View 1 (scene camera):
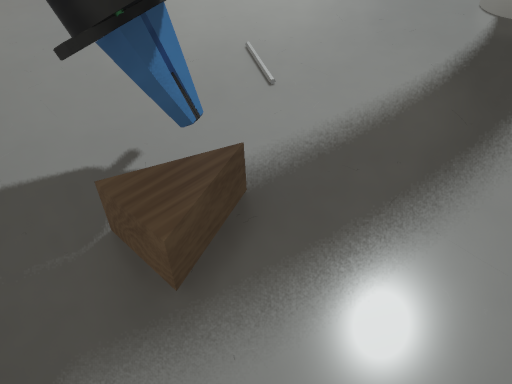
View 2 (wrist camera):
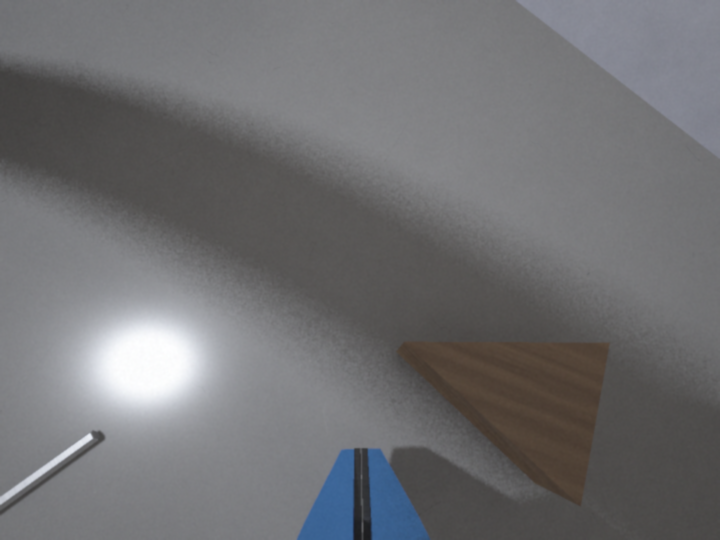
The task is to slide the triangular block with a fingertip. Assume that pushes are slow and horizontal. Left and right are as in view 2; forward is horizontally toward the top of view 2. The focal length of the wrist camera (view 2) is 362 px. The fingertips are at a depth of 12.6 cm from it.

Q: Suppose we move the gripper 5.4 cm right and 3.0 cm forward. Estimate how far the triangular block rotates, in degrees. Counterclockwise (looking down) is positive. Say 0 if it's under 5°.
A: -31

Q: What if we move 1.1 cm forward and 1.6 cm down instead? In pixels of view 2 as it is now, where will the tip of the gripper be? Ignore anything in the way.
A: (361, 422)

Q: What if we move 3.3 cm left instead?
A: (266, 459)
